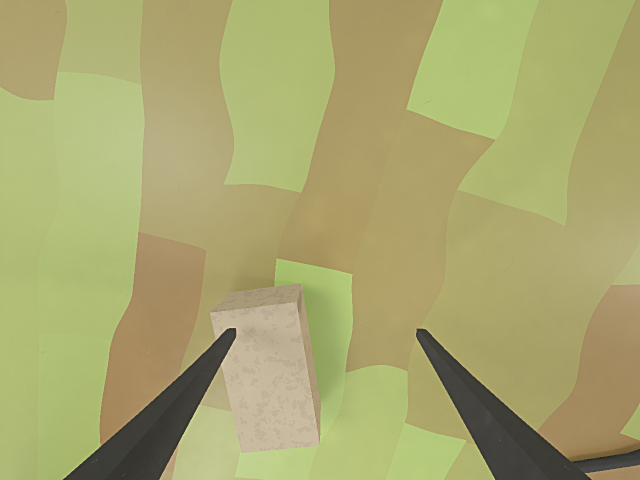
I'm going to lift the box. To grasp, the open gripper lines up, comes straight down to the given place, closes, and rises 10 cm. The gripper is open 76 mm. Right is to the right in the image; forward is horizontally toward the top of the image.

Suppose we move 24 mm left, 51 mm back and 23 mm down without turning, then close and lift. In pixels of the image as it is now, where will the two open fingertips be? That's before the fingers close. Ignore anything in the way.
[212, 394] and [349, 395]

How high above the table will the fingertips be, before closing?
6 mm

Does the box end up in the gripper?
Yes.

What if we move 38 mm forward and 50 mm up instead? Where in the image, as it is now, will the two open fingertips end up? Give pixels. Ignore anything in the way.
[139, 288] and [521, 288]
